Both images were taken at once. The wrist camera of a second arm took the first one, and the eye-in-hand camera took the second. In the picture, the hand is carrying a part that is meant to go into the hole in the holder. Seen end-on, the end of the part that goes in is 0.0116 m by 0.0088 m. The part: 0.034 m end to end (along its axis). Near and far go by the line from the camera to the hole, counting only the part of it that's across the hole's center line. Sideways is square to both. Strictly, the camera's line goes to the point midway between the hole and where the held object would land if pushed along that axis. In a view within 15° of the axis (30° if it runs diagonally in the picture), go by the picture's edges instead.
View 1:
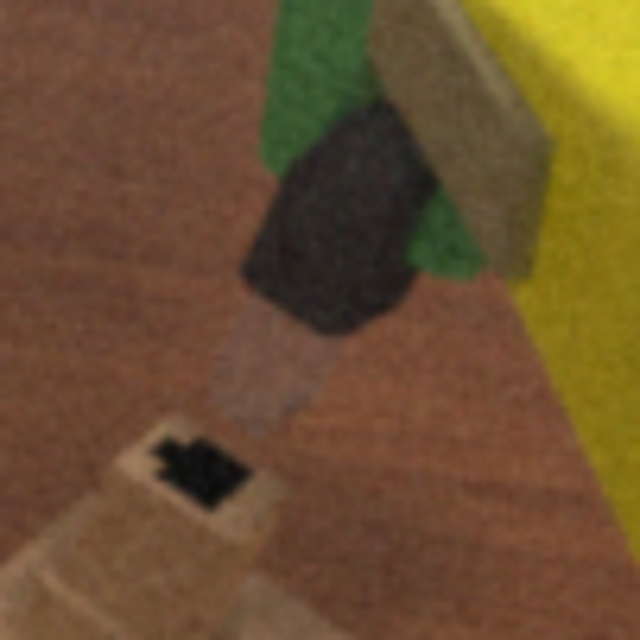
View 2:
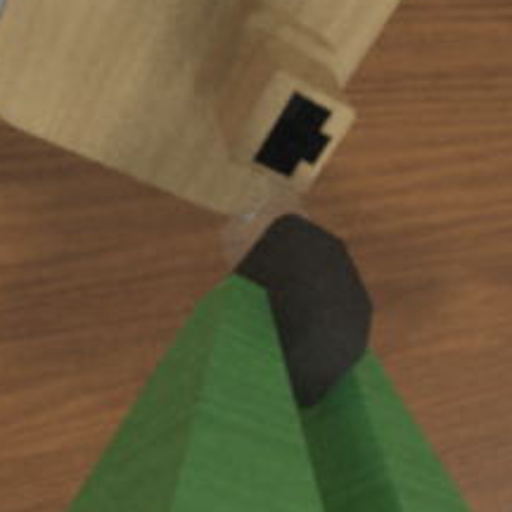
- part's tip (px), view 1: (260, 405)
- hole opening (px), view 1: (205, 474)
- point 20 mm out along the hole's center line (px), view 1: (283, 316)
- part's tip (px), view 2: (258, 213)
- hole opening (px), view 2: (292, 136)
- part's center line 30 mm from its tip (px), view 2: (304, 344)
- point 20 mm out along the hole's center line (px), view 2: (326, 210)
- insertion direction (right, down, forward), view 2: [-0.22, -0.69, 0.69]
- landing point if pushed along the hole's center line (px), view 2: (254, 200)
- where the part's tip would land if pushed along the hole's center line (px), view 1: (247, 433)
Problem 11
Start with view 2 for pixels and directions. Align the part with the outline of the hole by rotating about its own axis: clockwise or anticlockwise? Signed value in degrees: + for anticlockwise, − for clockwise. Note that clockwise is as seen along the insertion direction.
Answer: 6
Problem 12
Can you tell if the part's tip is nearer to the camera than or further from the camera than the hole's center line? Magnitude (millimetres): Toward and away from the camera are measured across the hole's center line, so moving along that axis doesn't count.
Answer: further, 7.5 mm
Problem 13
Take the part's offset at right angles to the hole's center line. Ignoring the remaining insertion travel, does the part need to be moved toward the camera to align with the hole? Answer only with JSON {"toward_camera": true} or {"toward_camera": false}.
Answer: {"toward_camera": true}
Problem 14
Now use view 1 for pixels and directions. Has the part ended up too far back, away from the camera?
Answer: Yes
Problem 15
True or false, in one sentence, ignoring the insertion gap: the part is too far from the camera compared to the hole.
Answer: True, it is too far from the camera.
